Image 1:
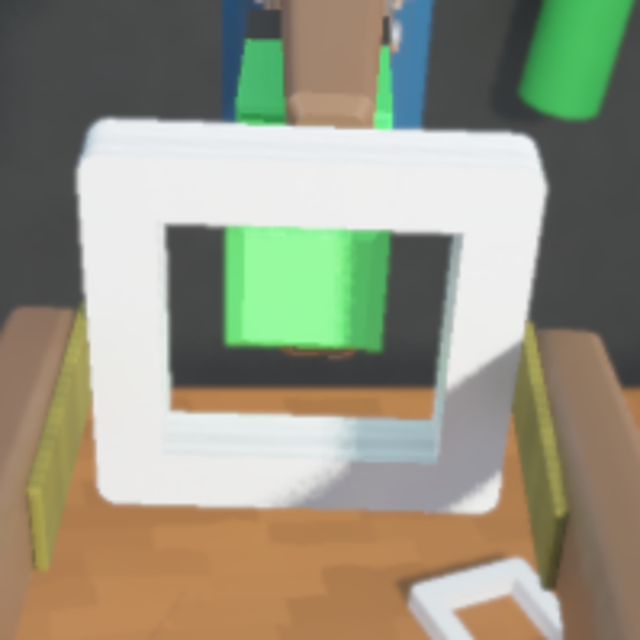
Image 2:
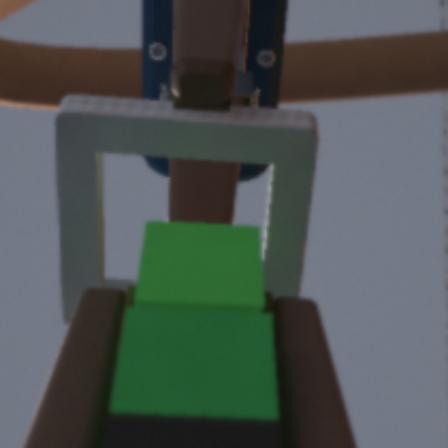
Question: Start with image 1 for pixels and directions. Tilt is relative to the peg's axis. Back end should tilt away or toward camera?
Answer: toward
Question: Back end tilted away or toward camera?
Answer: away
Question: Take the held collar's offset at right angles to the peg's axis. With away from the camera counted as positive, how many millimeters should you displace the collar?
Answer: 3.1 mm
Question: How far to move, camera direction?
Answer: 3.1 mm away from the camera.
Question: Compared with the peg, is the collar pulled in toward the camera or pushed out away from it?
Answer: Pulled in
